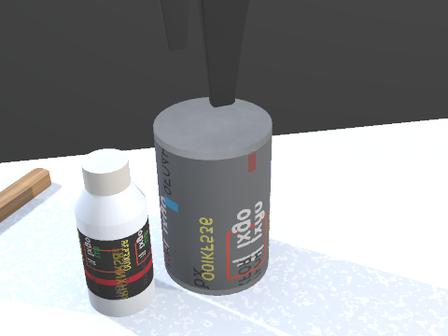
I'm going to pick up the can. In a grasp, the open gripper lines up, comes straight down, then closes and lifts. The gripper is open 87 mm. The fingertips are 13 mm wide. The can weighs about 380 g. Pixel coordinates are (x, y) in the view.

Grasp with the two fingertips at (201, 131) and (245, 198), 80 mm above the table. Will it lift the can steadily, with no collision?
Yes.
